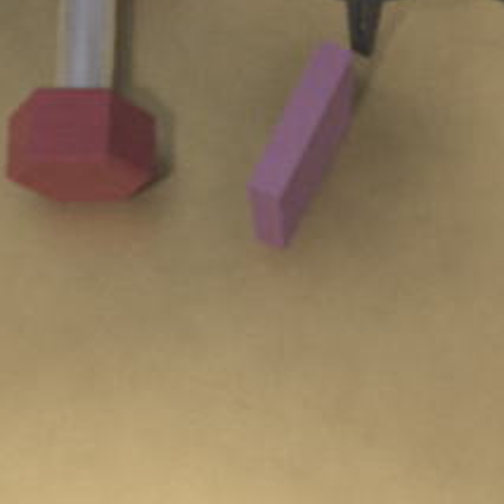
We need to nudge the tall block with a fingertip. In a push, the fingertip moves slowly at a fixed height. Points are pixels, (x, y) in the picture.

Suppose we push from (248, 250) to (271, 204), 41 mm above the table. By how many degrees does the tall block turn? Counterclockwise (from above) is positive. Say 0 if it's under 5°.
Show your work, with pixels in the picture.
In the picture, it goes mostly up.
The center of mass is at (302, 149). Projected to the push's height, it's at (302, 144).
The push's line passes through the center of mass.
Pushing up, through the center of mass, slides it with almost no turn.
Answer: 0
